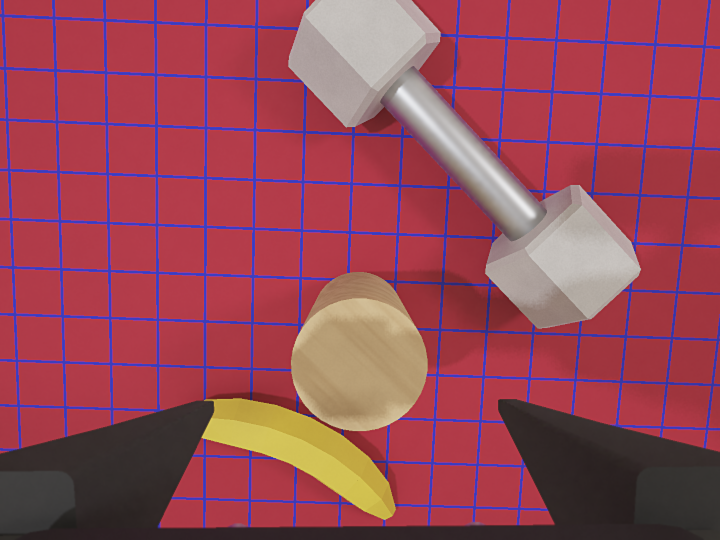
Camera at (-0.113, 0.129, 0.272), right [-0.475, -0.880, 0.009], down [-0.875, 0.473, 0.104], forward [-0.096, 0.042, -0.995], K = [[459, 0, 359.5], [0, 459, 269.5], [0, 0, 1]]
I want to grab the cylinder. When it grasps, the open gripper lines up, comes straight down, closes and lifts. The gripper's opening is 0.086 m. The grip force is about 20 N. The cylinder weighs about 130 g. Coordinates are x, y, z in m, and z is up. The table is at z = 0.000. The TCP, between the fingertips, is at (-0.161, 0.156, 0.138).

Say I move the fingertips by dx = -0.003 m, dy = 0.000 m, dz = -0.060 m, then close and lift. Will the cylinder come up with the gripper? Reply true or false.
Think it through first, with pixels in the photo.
Open fingertips: (261, 357) and (460, 356)
Their height above the table: 0.078 m
Way in: clear.
The fingers overlap it by 0.017 m from their tips.
Width at the pads: 0.053 m
Once gripped, the pads press on it head-on.
Weight: about 130 g
Center of mass: (358, 335), 0.002 m horizontally from the middle of where it's gripped
The pads can hold that.
Answer: true

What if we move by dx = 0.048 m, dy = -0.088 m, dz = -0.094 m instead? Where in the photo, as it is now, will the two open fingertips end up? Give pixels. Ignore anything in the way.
(380, 163) and (555, 163)

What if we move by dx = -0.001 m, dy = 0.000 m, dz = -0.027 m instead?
(238, 379) and (476, 377)
